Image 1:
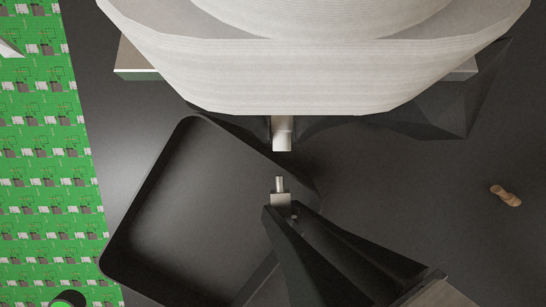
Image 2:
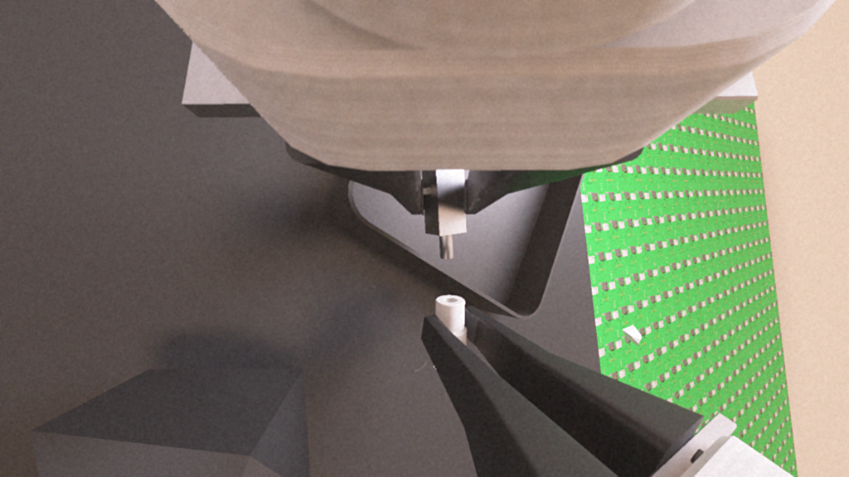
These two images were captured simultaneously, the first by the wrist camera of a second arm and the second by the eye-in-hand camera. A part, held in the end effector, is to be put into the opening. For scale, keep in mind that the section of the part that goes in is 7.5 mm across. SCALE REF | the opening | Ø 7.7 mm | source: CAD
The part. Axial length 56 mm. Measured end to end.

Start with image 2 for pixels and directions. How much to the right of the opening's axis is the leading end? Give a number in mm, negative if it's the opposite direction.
-2
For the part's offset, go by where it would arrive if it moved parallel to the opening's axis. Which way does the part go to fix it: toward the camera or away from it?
Toward the camera, 7 mm.
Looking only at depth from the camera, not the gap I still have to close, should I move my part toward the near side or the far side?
Toward the near side.
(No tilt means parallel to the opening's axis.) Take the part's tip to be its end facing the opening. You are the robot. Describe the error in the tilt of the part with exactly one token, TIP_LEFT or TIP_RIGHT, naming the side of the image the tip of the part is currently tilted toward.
TIP_RIGHT
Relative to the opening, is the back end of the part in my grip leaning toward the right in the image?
No
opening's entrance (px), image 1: (281, 150)
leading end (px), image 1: (279, 175)
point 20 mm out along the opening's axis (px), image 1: (281, 174)
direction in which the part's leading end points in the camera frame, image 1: [-0.05, -1.00, -0.05]
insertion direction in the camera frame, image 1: [0.00, -1.00, -0.03]
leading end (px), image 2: (446, 257)
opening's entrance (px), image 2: (450, 299)
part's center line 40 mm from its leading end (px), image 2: (443, 185)
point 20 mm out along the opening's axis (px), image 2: (450, 264)
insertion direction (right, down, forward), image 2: [0.00, 0.99, 0.15]
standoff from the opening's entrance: 22 mm
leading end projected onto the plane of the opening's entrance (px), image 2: (446, 295)
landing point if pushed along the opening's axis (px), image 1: (279, 150)
